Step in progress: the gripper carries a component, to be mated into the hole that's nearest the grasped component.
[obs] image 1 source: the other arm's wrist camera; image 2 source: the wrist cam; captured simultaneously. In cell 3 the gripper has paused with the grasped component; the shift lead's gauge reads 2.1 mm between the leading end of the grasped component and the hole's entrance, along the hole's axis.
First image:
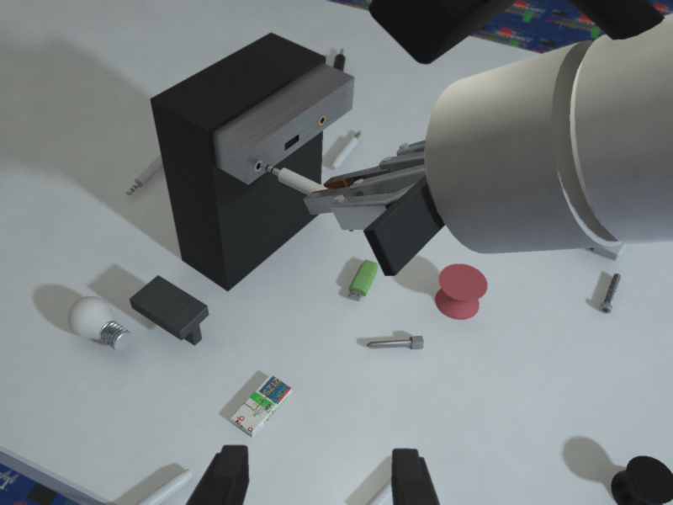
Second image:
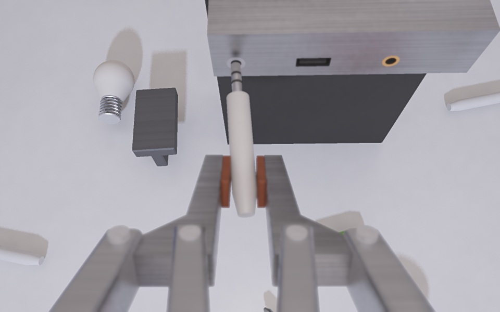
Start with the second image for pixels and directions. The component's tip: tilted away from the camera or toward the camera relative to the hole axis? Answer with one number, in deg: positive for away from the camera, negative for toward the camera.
0.4
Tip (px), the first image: (261, 164)
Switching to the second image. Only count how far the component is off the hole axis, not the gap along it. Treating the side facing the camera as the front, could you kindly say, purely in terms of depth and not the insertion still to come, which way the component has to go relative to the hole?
Toward the back
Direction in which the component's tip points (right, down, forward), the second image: [-0.07, -0.91, 0.42]
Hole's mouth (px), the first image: (258, 166)
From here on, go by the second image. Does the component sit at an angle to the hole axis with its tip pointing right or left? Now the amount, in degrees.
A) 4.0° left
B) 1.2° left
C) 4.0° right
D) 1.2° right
A
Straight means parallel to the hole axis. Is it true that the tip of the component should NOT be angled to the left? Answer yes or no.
yes
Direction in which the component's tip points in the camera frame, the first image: [-0.83, -0.43, 0.35]
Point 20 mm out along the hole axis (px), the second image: (235, 111)
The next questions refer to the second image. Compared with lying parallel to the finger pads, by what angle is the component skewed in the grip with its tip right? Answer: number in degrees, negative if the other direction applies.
-4.0
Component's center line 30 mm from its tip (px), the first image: (306, 186)
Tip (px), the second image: (235, 64)
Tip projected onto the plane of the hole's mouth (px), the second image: (235, 59)
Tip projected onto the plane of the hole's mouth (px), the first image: (258, 162)
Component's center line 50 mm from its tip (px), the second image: (245, 198)
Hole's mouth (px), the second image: (236, 63)
